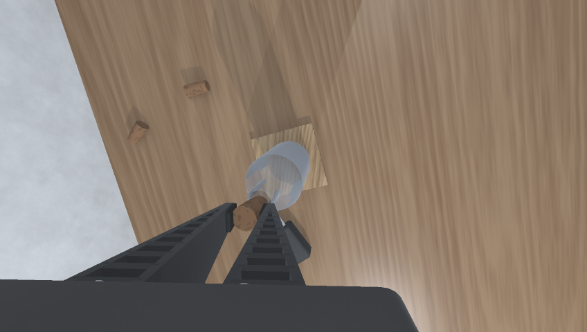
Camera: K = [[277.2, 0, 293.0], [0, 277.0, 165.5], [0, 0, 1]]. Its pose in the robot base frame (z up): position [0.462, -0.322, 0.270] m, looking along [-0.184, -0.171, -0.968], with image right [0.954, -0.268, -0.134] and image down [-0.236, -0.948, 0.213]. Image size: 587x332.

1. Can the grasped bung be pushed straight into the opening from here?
Not yet. Swing the grasped bung's tail end 8 deg to the right, pivoting on its tip. Shift the grasped bung 1.2 mm to the left and 0.5 mm toward the top of the picture. Then guide it straight in.
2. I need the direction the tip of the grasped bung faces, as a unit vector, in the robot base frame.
[0.13, -0.03, -0.99]
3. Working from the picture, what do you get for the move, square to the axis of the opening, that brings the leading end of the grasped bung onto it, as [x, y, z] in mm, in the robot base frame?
[-1.1, 0.8, 0.0]
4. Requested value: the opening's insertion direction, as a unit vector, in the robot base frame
[0.00, 0.00, -1.00]
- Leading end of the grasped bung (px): (260, 204)
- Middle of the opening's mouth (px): (259, 201)
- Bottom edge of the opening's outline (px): (260, 212)
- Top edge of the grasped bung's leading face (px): (260, 195)
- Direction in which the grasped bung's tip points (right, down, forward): [0.27, -0.21, 0.94]
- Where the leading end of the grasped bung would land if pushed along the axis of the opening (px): (261, 202)
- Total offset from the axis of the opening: 1.3 mm
